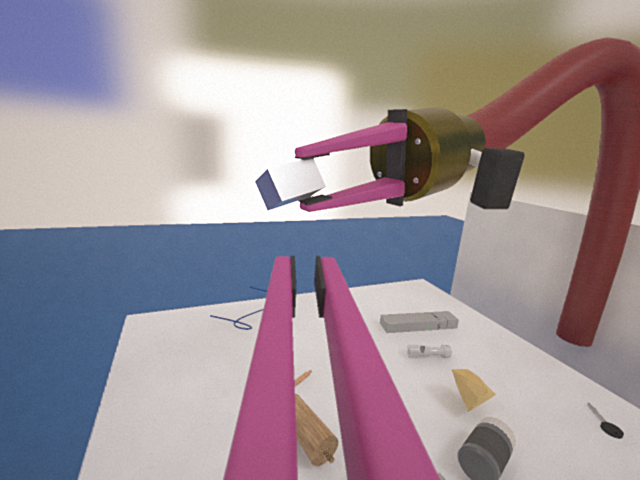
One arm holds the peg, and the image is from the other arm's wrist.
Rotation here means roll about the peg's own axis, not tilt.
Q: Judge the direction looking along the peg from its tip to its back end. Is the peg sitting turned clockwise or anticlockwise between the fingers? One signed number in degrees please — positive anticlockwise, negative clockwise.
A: 29
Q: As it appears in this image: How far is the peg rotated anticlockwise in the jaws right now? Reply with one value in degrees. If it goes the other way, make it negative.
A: 29
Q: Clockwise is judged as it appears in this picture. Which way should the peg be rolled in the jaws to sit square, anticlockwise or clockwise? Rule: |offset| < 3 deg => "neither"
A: clockwise
